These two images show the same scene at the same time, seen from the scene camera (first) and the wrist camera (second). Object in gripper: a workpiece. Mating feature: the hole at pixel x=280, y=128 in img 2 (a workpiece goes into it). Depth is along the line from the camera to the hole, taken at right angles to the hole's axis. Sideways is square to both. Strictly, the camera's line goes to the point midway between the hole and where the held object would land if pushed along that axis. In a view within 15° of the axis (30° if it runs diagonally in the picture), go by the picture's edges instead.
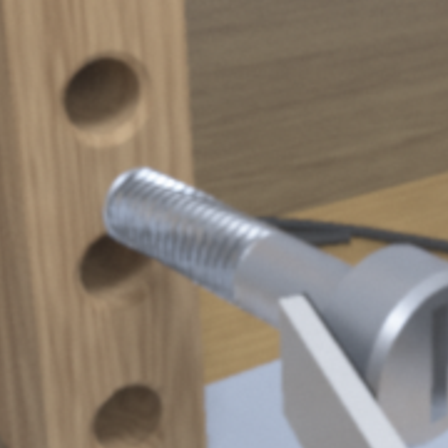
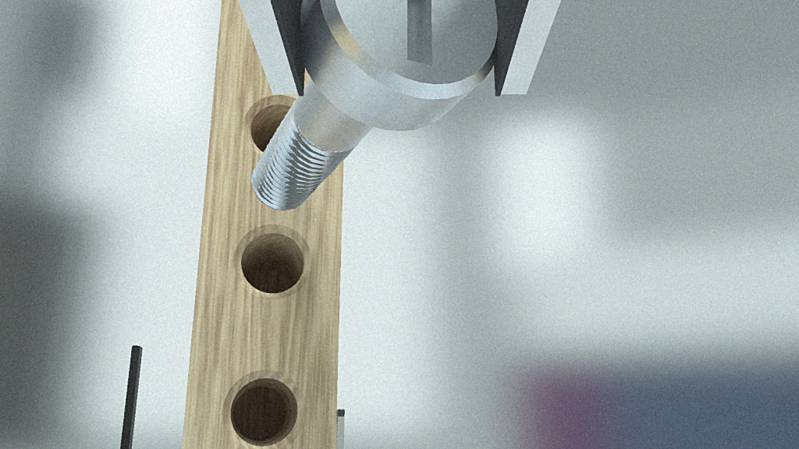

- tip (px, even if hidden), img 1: [134, 203]
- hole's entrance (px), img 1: [106, 99]
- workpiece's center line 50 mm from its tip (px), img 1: [296, 288]
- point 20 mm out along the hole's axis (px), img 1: [147, 130]
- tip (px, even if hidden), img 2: [280, 182]
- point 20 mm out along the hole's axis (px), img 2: [285, 96]
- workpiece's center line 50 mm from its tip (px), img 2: [343, 100]
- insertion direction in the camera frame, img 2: [-0.22, 0.27, 0.94]
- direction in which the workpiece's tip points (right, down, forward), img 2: [-0.40, 0.27, 0.88]
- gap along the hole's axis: 9.4 mm
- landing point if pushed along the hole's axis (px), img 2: [279, 194]
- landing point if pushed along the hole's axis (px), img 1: [116, 187]

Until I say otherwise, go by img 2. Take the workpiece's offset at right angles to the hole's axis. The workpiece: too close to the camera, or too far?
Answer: Too close

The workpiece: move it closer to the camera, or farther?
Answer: Farther

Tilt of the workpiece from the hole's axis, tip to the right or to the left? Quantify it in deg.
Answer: left, 11°

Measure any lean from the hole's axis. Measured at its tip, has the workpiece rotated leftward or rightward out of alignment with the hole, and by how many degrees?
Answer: Leftward, 11°

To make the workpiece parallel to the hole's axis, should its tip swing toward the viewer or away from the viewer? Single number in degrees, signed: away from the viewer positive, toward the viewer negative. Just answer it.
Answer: 1

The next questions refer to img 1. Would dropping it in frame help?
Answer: No
